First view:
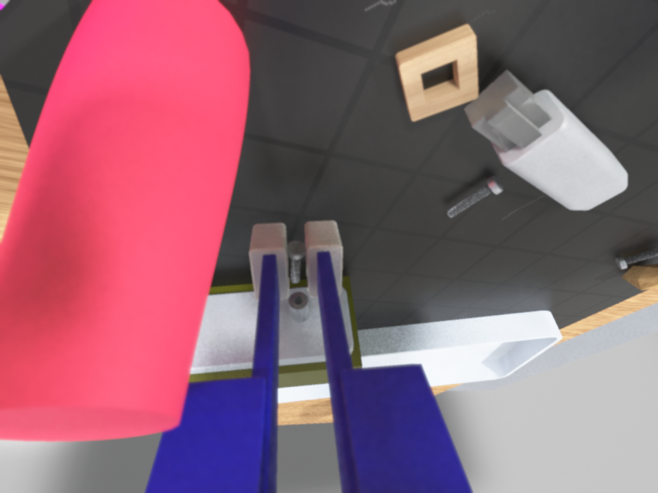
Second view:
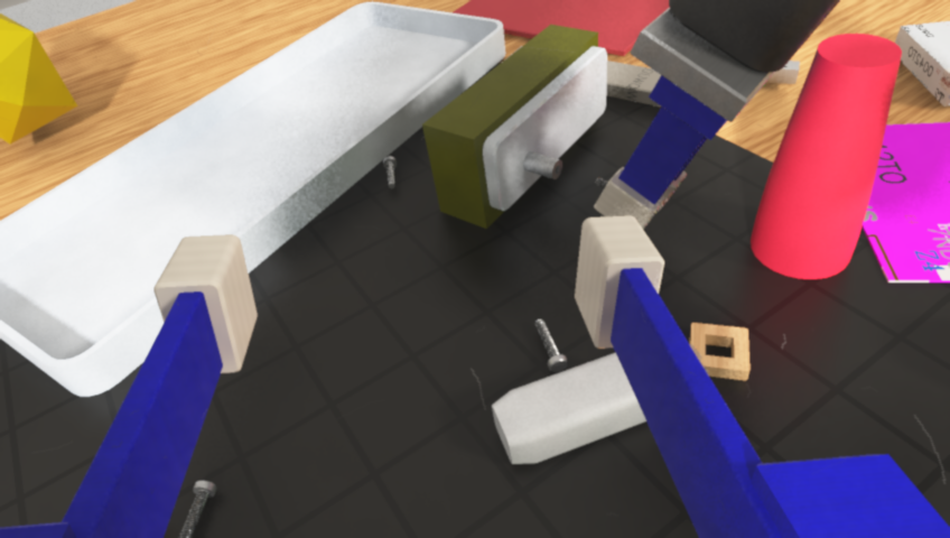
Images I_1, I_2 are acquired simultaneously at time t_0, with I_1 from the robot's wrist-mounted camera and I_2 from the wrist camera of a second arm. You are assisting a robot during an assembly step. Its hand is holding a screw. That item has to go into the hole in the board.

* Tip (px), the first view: (295, 279)
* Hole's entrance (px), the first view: (298, 300)
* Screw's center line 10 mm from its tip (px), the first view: (295, 262)
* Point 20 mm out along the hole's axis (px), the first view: (294, 273)
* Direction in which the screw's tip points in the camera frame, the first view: [-0.10, 0.59, 0.80]
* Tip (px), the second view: (597, 181)
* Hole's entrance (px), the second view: (557, 169)
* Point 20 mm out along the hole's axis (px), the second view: (608, 184)
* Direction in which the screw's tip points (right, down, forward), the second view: [-0.74, -0.41, 0.52]
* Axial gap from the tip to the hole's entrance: 16.0 mm
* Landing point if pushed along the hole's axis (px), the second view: (557, 169)
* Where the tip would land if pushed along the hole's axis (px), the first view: (298, 300)
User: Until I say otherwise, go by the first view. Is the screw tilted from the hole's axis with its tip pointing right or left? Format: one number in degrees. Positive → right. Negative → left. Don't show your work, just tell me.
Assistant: -5.5
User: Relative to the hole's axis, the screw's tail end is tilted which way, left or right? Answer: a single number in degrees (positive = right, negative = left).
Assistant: 5.5
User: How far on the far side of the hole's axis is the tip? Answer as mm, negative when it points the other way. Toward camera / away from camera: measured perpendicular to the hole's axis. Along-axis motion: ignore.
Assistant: -0.1
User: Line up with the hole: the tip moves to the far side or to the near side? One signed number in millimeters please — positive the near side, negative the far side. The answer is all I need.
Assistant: -0.1
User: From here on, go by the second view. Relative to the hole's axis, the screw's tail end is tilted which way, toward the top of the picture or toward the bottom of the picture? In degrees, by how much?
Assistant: Hard to tell from this view: somewhere between 15.0° up and 15.0° down. I'd look again from closer, or from another side.
